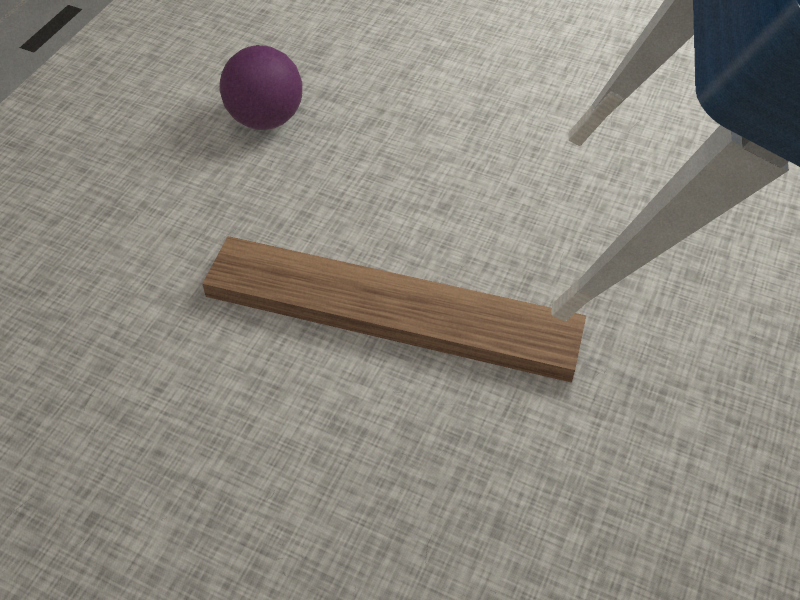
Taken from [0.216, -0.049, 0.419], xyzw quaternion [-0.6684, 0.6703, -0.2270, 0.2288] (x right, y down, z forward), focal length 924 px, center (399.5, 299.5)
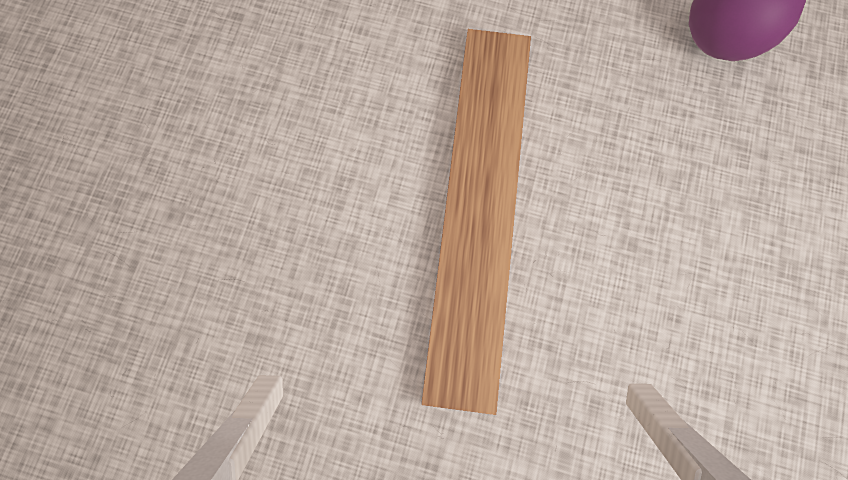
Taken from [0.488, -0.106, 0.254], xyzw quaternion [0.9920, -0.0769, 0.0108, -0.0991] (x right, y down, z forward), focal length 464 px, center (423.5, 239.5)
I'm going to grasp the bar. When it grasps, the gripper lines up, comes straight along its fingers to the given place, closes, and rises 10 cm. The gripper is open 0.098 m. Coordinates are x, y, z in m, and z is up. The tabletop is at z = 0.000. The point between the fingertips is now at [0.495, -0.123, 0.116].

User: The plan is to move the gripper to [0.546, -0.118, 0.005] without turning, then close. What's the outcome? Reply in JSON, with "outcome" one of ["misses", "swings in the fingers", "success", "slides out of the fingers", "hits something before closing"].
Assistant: {"outcome": "hits something before closing"}
